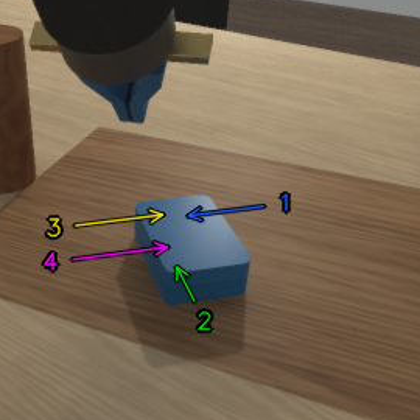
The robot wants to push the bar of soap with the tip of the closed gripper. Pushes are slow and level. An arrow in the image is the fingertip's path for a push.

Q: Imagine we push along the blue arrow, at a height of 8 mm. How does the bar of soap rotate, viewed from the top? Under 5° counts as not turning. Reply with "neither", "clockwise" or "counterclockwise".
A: counterclockwise

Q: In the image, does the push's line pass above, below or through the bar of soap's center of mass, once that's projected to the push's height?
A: Above it

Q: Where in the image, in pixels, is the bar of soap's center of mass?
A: (188, 245)

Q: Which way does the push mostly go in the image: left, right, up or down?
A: left

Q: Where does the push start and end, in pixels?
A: From (264, 206) to (188, 215)
